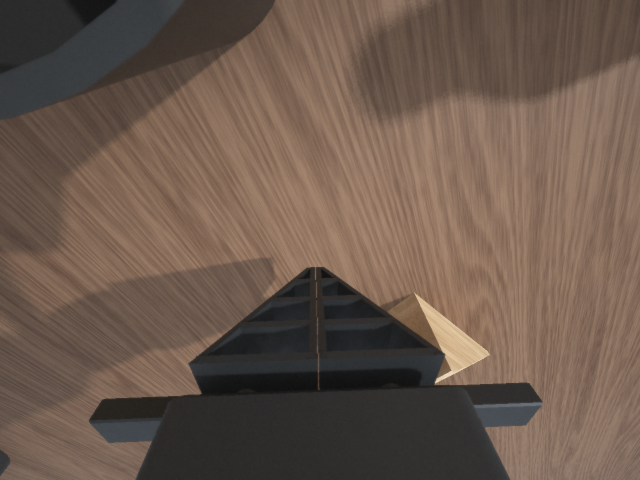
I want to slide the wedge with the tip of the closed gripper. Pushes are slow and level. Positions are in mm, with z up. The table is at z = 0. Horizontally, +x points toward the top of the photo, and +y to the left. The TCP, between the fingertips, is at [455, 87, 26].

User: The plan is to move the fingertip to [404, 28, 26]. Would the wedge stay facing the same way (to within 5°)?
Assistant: Yes

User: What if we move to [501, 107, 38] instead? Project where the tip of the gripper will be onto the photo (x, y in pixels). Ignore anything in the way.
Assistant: [251, 194]

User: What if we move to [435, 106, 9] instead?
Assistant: [279, 289]

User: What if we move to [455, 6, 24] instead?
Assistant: [492, 274]

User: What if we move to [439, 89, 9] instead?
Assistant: [312, 283]

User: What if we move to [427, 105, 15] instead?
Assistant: [282, 308]
